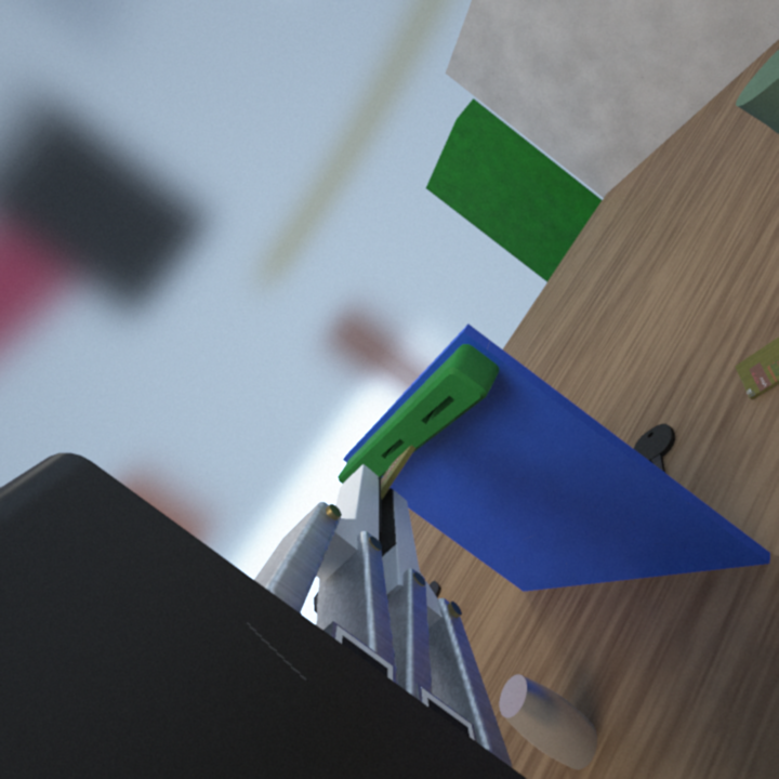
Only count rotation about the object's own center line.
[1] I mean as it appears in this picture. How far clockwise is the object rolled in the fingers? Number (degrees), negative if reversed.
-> -14
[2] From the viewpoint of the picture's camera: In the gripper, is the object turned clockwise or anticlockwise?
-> anticlockwise
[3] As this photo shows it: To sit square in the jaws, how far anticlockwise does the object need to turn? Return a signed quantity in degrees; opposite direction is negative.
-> -14
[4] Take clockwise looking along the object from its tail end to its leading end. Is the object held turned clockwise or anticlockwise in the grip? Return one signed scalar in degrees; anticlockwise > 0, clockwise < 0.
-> 14
